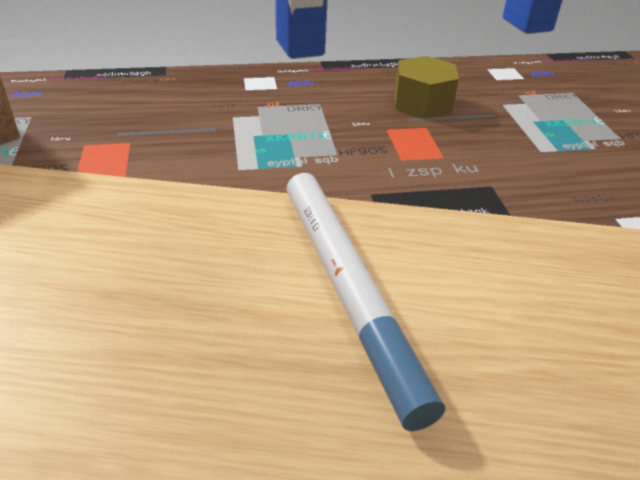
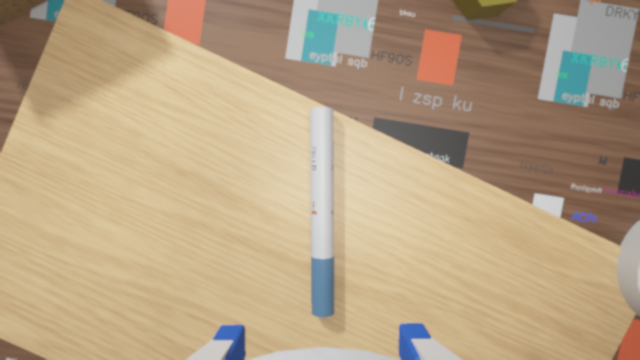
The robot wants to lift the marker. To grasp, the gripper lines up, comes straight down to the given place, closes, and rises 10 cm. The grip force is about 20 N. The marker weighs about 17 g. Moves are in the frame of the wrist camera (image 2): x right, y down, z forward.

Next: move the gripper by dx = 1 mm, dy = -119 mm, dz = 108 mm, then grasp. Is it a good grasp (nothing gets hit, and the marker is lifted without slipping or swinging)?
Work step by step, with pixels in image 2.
Open fingertips: (280, 90) and (364, 89)
Their height above the table: 11 mm
Way in: clear.
Between the pads: nothing. They close 7 mm to the side of it.
Answer: No.
